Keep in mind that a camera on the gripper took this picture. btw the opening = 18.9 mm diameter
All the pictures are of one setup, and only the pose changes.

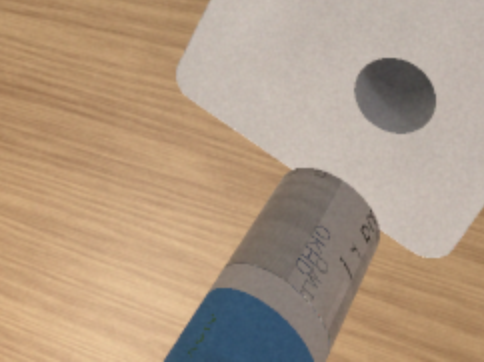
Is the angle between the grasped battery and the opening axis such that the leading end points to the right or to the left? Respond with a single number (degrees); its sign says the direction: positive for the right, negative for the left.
8
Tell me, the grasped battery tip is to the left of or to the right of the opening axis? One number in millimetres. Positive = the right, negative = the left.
-5
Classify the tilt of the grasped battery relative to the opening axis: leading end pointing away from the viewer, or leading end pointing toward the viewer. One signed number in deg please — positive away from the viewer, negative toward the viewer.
-17
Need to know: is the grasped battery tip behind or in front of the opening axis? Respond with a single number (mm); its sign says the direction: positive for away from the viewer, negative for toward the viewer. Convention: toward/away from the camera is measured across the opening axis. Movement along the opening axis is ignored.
-1
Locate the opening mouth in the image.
(394, 95)

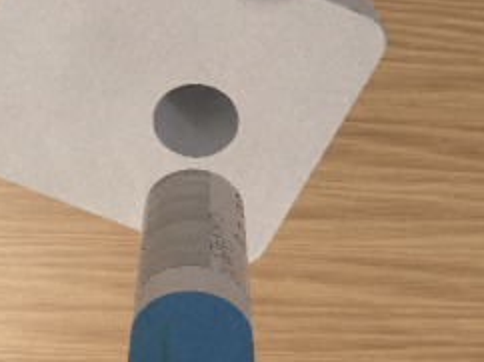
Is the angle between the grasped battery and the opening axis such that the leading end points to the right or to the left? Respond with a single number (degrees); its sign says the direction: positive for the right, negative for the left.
0
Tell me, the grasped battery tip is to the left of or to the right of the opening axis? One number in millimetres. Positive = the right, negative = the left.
0
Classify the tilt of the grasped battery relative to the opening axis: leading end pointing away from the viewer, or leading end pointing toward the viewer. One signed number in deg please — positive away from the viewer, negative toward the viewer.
0
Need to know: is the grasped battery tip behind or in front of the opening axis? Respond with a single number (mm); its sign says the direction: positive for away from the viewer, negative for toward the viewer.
0
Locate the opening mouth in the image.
(195, 121)

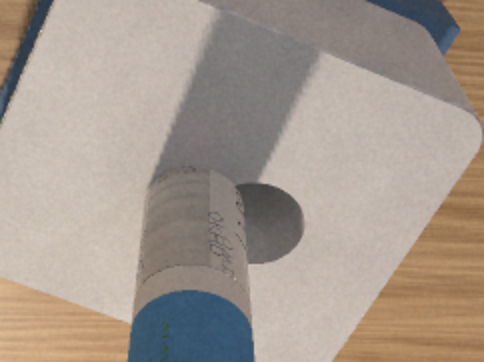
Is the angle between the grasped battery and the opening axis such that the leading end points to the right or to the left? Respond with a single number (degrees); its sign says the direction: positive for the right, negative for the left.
0
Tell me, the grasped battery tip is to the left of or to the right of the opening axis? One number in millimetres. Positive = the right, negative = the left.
-11
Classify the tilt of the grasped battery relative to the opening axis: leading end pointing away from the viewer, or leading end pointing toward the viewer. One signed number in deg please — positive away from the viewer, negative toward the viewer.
0
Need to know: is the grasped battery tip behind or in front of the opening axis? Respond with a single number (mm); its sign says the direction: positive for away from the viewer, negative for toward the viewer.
-5
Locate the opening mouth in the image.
(253, 224)

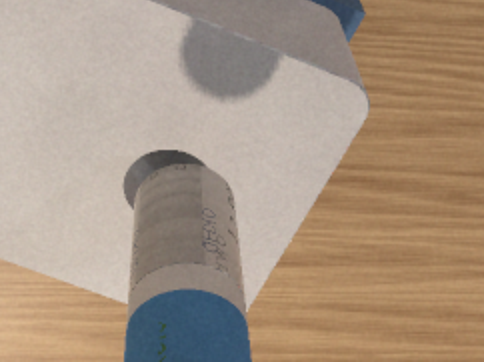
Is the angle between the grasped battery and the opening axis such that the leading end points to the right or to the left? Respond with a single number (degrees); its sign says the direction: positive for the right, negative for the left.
-2
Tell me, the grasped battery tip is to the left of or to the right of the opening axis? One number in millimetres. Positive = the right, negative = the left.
3
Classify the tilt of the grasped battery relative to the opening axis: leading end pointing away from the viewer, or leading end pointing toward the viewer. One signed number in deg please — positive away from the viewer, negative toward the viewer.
-1
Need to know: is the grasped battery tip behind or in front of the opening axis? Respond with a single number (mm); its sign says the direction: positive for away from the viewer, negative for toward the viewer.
-9
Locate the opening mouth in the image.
(168, 187)
